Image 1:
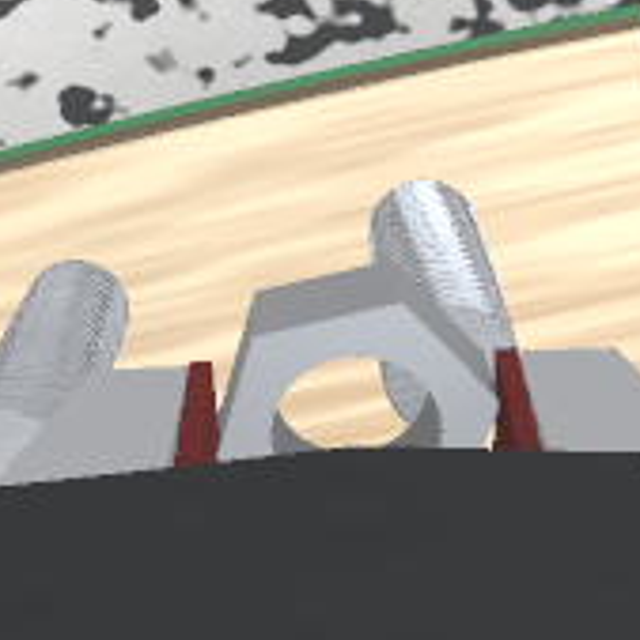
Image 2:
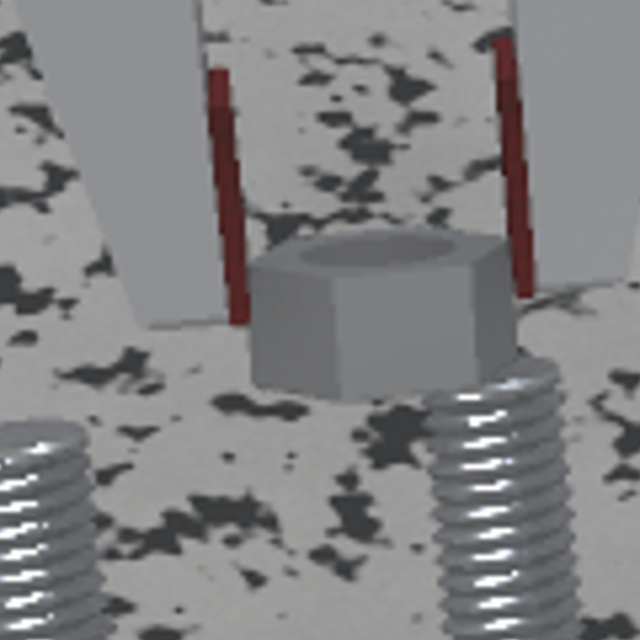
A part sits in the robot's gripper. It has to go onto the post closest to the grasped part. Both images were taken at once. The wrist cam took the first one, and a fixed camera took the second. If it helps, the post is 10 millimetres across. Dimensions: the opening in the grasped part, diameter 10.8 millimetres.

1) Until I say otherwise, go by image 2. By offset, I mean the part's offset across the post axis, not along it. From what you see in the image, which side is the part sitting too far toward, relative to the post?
The left

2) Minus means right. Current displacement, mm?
7 mm

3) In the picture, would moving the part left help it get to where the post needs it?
No
